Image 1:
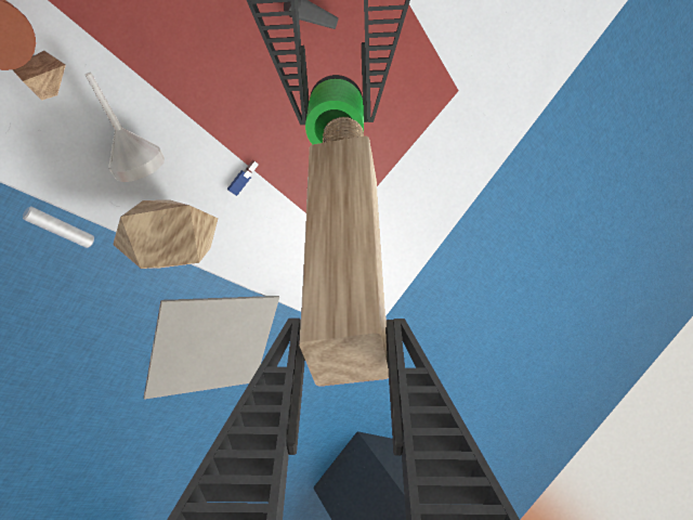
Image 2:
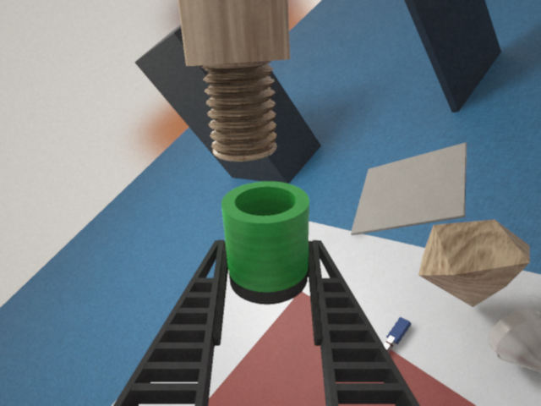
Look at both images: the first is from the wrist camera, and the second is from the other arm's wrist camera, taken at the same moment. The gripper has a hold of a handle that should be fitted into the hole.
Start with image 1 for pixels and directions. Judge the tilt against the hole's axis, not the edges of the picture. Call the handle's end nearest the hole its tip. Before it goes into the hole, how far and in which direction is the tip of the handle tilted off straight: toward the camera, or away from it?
2° toward the camera

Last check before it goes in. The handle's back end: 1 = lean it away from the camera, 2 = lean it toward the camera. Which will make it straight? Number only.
2

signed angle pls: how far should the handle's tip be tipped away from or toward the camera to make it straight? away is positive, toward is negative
+2°

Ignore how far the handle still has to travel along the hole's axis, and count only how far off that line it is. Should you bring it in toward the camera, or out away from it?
Out away from it

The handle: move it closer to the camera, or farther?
Farther

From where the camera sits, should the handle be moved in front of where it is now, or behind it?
behind

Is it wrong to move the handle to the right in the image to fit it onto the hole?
Yes

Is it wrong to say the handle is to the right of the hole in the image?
No
